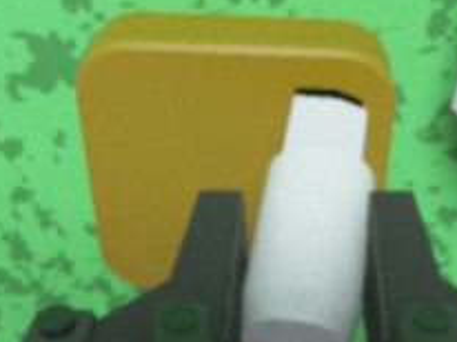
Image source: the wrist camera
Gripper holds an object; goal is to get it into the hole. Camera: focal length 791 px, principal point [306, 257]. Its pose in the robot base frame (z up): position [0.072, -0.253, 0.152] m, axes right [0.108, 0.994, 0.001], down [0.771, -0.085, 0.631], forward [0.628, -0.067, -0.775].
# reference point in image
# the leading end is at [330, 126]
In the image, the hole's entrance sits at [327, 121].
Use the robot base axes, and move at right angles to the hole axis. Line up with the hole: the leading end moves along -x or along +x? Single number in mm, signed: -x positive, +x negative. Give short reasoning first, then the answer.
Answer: Move right ≈ -0.6 mm, along [0.05, 1.00, 0.00]
Move to the far side ≈ 5.1 mm, along [1.00, -0.05, 0.00]
x: -0.6 × 0.05 + 5.1 × 1.0 = 5.1 mm
Answer: -5.1
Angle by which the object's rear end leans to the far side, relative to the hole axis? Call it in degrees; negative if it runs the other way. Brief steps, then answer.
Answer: Leading end at [330, 126]
30 mm back along its center line: [308, 262]
If it were straight, that would be at [335, 226]
The difference has a component of 40.9 px to the far side
At about 5.07 px/mm, that's 40.9 / 5.07 = 8.1 mm
Its rear end leans asin(8.1 / 30) = 16° that way, so its leading end points to the near side
Answer: 16
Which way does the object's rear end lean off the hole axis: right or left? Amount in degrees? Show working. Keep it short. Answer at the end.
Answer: Leading end at [330, 126]
30 mm back along its center line: [308, 262]
If it were straight, that would be at [335, 226]
The difference has a component of 29.6 px left
At about 6.45 px/mm, that's 29.6 / 6.45 = 4.6 mm
Its rear end leans asin(4.6 / 30) = 9° that way, so its leading end points right
Answer: Left, 9 degrees
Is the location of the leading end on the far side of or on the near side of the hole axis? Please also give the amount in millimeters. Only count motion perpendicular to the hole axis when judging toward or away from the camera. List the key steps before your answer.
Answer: Leading end at [330, 126], hole at [327, 121]
Gap along the axis ≈ 10.8 mm
Pushed straight in, it lands at [329, 98]
Its miss has a component of 23.7 px to the near side
Scale that way ≈ 4.63 px/mm
Offset = 23.7 / 4.63 = 5.1 mm
Answer: Near side, 5.1 mm
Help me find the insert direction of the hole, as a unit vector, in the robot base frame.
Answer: [0.00, 0.00, -1.00]
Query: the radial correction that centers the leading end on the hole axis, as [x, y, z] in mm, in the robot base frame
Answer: [5.1, -0.9, 0.0]
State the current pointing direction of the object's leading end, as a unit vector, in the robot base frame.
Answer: [-0.26, 0.17, -0.95]
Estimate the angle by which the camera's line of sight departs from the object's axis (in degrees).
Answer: 46 degrees
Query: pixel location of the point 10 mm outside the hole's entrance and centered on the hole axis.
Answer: [328, 148]
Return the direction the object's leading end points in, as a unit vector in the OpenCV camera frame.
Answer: [0.14, -0.82, 0.56]
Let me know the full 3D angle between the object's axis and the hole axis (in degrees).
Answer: 18 degrees
